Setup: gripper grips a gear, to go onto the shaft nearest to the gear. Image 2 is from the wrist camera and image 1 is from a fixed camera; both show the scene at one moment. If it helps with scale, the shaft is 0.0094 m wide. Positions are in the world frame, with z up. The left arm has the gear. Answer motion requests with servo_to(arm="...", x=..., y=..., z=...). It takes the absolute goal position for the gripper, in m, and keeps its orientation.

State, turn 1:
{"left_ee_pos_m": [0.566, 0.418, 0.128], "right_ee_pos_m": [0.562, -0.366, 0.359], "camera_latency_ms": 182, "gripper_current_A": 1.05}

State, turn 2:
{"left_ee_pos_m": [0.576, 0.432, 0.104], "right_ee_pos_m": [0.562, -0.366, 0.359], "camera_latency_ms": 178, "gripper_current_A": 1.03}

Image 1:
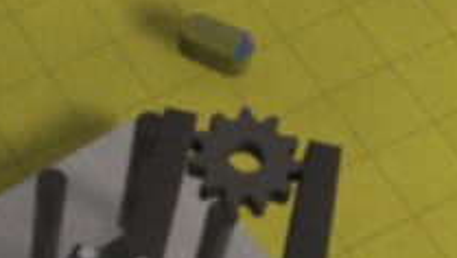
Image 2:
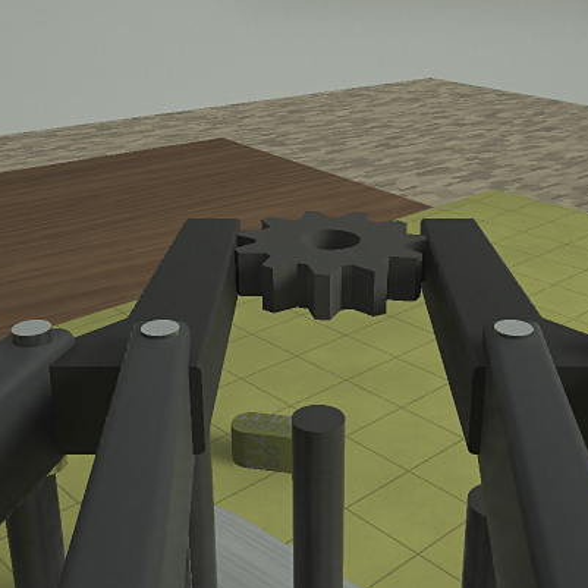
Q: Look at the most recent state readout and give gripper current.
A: 1.03 A
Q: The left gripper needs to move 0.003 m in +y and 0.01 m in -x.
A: servo_to(arm="left", x=0.566, y=0.435, z=0.104)
